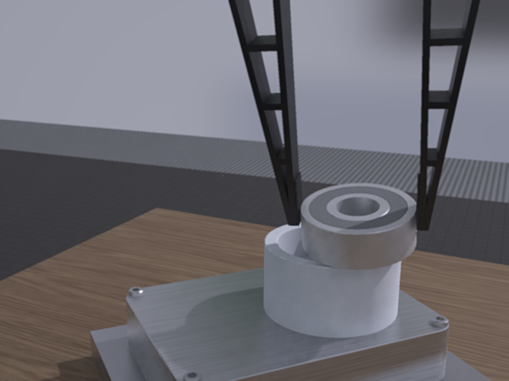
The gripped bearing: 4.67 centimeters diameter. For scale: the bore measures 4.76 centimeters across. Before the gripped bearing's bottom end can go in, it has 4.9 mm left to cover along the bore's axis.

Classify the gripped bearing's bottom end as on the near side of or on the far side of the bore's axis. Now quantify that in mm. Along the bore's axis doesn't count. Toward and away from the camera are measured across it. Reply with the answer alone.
9.9 mm to the near side

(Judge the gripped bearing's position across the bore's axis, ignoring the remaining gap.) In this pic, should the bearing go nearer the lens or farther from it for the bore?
Farther

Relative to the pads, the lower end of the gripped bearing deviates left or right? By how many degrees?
0 degrees

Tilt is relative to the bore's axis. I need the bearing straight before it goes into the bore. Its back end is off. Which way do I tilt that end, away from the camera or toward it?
Away from the camera.

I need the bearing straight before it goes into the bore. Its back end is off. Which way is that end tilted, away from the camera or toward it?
Toward the camera.

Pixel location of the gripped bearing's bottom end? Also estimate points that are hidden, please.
[358, 240]

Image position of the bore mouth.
[332, 241]

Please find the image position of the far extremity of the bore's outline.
[334, 224]

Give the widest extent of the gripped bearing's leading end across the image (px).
114

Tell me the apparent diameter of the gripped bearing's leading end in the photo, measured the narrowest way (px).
55

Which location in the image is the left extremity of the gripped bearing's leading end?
[302, 240]

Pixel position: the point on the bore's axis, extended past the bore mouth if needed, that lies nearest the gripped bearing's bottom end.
[332, 231]

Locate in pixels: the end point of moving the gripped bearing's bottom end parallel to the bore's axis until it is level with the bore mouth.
[357, 251]

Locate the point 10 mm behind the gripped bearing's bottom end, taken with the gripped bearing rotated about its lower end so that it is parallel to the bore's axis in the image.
[359, 217]

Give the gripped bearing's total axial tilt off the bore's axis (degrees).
10
